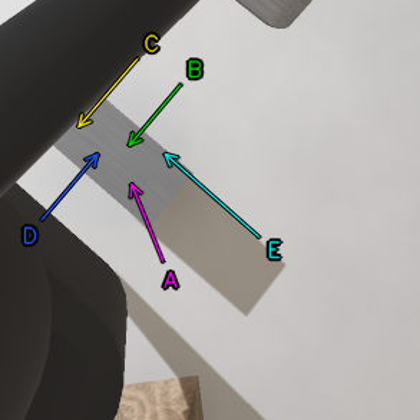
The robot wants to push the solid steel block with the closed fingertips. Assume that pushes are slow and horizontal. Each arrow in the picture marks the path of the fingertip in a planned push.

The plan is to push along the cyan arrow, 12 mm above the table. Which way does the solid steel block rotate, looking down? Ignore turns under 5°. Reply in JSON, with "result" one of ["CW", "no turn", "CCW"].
{"result": "CCW"}
